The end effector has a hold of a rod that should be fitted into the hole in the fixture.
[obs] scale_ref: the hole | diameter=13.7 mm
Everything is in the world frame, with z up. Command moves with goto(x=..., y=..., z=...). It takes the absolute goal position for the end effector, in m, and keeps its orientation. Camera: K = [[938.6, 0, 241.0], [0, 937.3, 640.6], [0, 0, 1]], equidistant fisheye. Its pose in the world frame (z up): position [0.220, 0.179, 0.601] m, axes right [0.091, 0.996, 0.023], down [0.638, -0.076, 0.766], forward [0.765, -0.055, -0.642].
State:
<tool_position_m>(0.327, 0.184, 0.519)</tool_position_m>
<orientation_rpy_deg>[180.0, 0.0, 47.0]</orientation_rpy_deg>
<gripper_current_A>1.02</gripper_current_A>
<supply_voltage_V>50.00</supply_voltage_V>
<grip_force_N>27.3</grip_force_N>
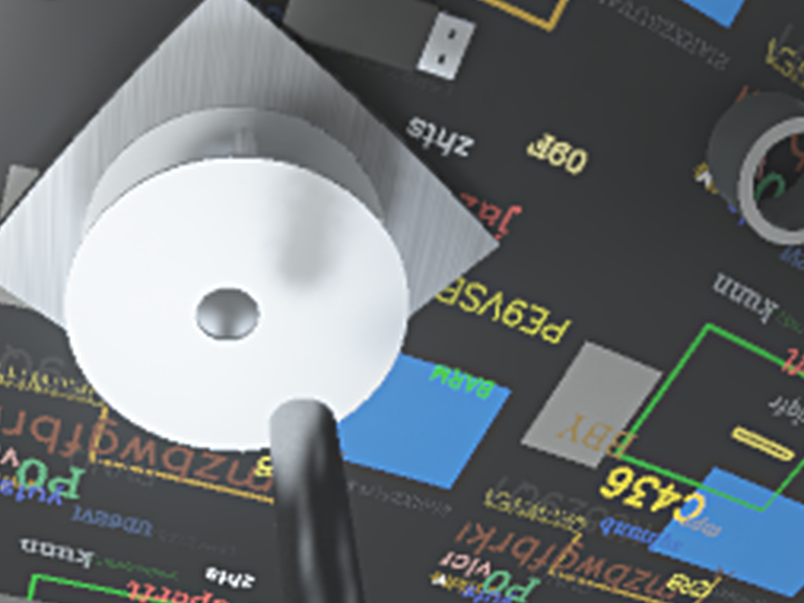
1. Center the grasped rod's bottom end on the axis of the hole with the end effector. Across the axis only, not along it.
goto(x=0.319, y=0.171, z=0.519)
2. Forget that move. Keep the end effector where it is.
goto(x=0.327, y=0.184, z=0.519)
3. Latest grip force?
27.3 N
